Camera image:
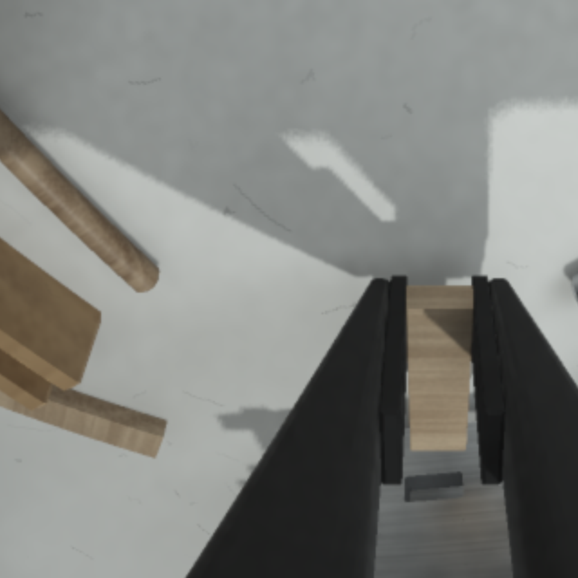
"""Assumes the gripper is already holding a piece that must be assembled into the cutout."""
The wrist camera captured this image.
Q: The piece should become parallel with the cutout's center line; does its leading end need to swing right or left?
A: Right
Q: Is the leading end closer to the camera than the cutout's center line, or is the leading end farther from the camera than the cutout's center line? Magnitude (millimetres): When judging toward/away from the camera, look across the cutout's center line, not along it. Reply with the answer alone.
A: 3.5 mm farther
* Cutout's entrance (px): (433, 486)
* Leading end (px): (438, 439)
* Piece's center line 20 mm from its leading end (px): (439, 365)
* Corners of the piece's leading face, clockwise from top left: (410, 428), (465, 428), (466, 450), (410, 450)
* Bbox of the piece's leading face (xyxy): [410, 428, 466, 450]
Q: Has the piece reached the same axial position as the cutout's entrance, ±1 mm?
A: No
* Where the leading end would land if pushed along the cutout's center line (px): (446, 464)
